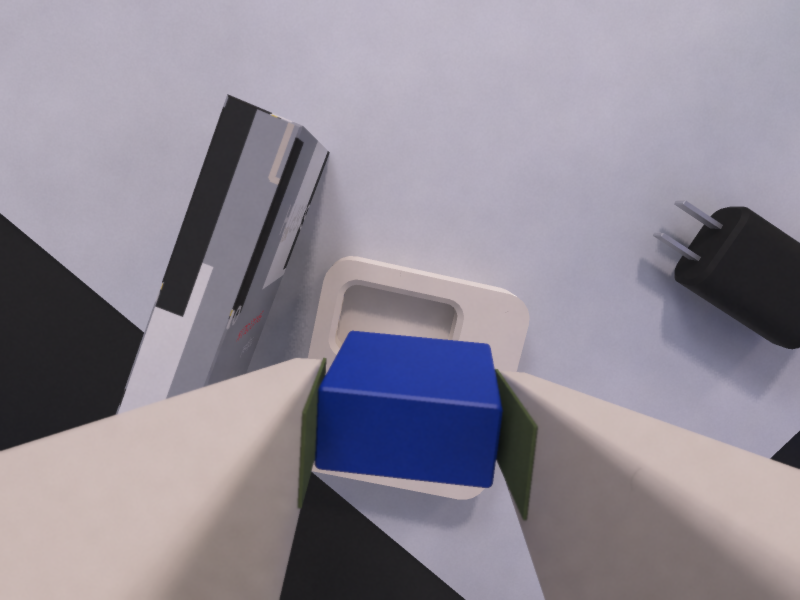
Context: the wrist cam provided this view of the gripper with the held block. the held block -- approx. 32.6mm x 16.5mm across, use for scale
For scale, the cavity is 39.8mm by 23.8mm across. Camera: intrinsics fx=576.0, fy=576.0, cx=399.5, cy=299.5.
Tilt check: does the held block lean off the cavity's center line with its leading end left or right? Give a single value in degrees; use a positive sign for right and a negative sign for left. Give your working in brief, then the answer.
Leading end at (416, 369)
30 mm back along its center line: (406, 432)
If it were straight, that would be at (425, 416)
The difference has a component of 19.2 px left
At about 5.53 px/mm, that's 19.2 / 5.53 = 3.5 mm
Its back end leans asin(3.5 / 30) = 7° that way, so its leading end points right
Final answer: +7
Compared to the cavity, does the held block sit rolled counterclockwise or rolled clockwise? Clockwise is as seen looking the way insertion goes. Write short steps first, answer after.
Across its leading end, its midline runs from (349, 363) to (484, 376)
Matched to the cavity, that would run from (350, 354) to (483, 385)
So it's rolled about 8° counterclockwise
Final answer: counterclockwise
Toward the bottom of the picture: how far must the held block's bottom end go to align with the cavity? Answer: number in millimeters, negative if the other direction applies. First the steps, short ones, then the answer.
Leading end at (416, 369), cavity at (396, 328)
Gap along the axis ≈ 63.6 mm
Pushed straight in, it lands at (405, 317)
Its miss has a component of 11.5 px toward the top of the picture
Scale that way ≈ 2.88 px/mm
Offset = 11.5 / 2.88 = 4.0 mm
Final answer: +4.0
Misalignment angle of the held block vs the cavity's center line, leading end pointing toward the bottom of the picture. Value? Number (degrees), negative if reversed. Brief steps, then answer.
Leading end at (416, 369)
30 mm back along its center line: (406, 432)
If it were straight, that would be at (425, 416)
The difference has a component of 16.4 px toward the bottom of the picture
At about 5.27 px/mm, that's 16.4 / 5.27 = 3.1 mm
Its back end leans asin(3.1 / 30) = 6° that way, so its leading end points toward the top of the picture
Final answer: -6
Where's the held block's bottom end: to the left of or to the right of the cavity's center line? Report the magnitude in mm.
3.2 mm right
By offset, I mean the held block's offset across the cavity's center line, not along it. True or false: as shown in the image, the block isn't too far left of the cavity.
True
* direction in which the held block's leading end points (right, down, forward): [0.09, -0.26, 0.96]
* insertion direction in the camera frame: [-0.03, -0.16, 0.99]
